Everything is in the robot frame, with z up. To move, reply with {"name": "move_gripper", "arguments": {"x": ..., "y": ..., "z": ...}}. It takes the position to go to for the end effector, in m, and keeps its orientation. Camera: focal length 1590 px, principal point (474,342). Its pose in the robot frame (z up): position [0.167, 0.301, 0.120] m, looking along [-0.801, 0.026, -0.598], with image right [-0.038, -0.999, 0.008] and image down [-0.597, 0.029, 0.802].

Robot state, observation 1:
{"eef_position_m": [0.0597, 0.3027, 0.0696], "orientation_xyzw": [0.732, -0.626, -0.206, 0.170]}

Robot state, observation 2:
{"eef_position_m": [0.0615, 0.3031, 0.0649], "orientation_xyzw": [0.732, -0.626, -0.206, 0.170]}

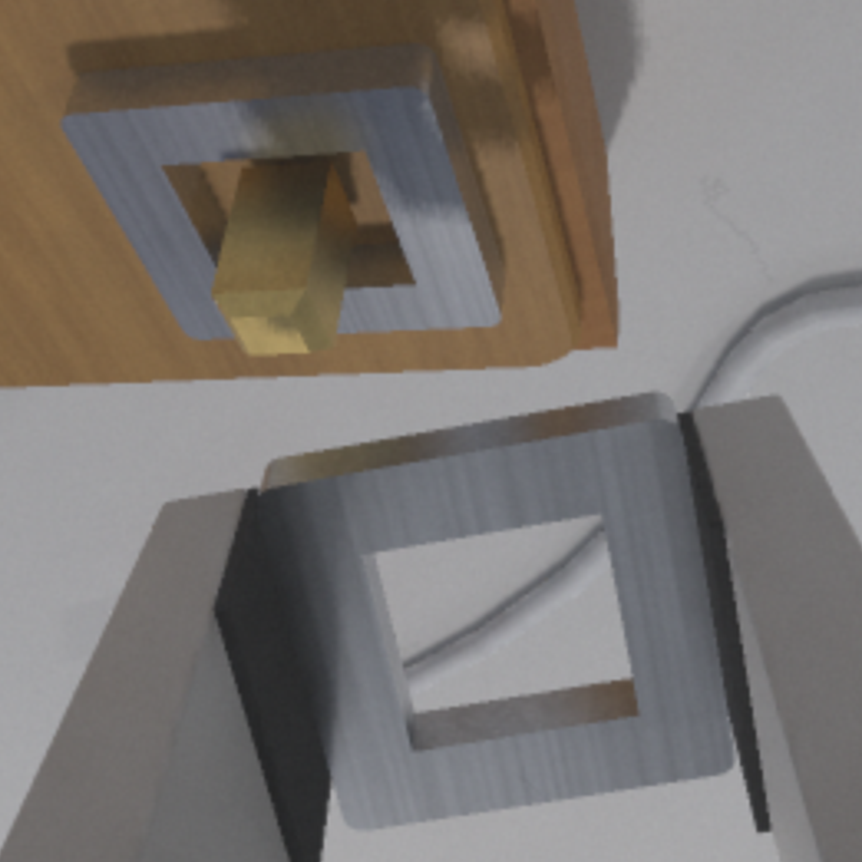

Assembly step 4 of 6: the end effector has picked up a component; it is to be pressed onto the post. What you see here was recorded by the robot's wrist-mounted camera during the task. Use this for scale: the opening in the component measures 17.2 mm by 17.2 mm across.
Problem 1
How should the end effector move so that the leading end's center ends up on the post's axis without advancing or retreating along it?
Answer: {"name": "move_gripper", "arguments": {"x": 0.0682, "y": 0.3231, "z": 0.0629}}
